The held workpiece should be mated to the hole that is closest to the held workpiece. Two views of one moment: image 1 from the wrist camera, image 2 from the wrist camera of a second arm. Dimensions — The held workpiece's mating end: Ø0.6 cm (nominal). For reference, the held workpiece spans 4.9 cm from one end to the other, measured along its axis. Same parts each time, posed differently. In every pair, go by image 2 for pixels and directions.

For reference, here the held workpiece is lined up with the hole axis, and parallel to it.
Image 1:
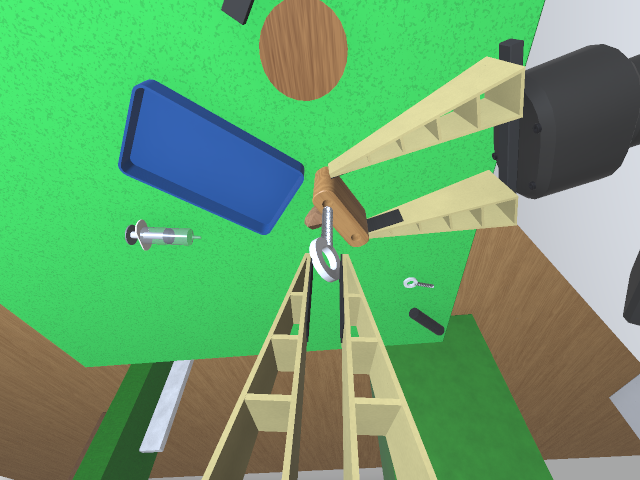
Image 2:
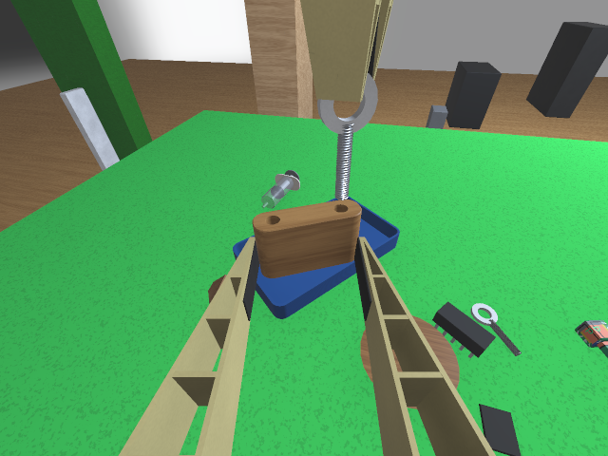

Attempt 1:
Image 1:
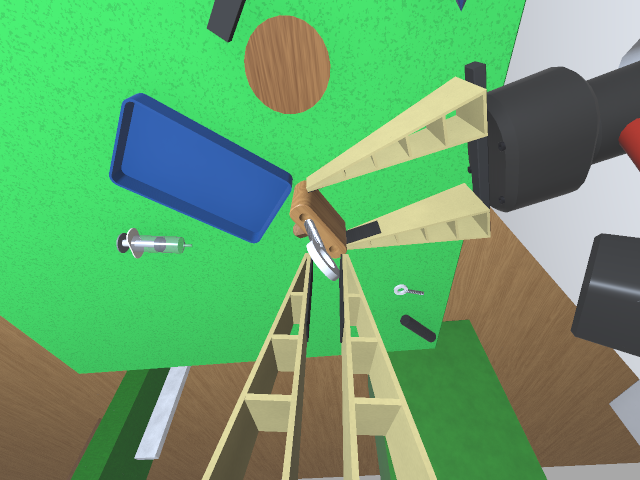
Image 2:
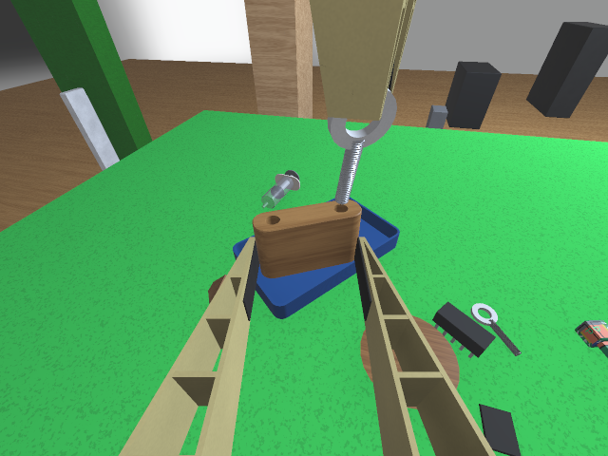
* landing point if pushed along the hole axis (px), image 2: (340, 212)
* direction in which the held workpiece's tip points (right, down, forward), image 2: [-0.05, 0.57, 0.82]
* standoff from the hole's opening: 7 mm

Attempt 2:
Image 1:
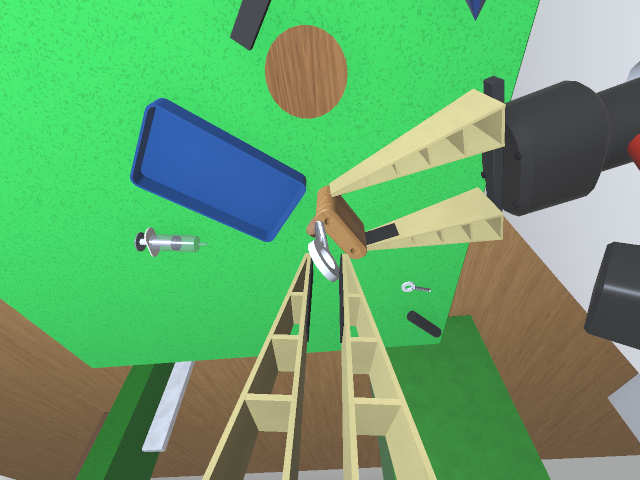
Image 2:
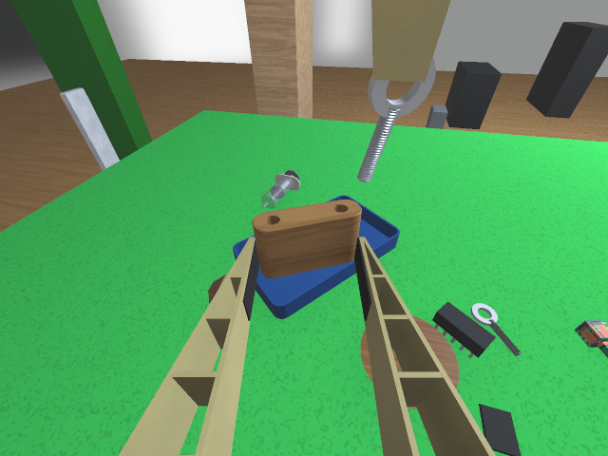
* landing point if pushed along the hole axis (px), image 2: (360, 204)
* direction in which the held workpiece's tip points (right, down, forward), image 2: [-0.16, 0.66, 0.74]
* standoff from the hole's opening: 13 mm

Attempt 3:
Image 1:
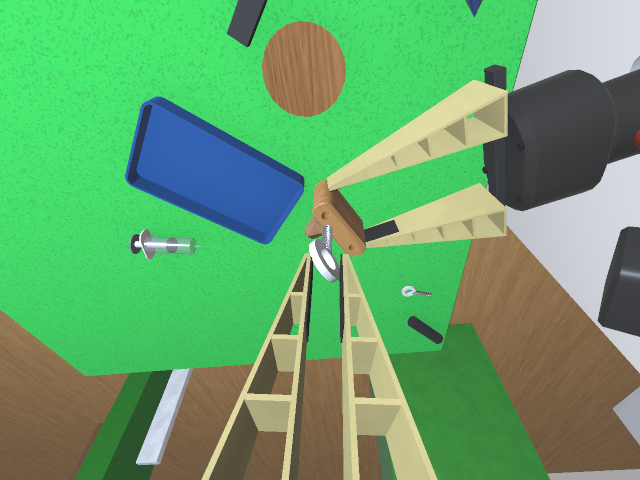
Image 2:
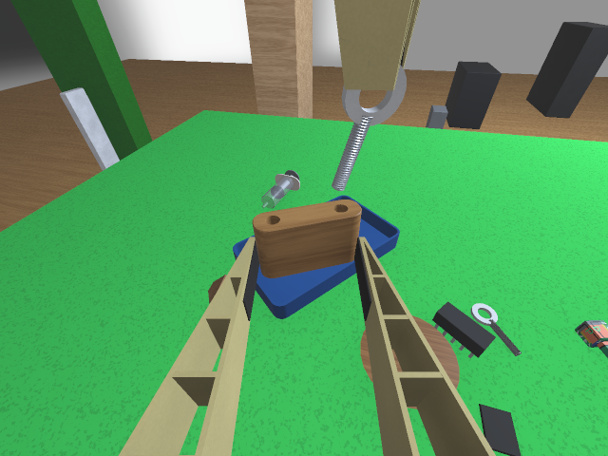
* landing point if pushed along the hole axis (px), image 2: (336, 208)
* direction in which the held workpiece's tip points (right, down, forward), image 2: [-0.23, 0.72, 0.66]
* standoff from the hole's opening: 11 mm
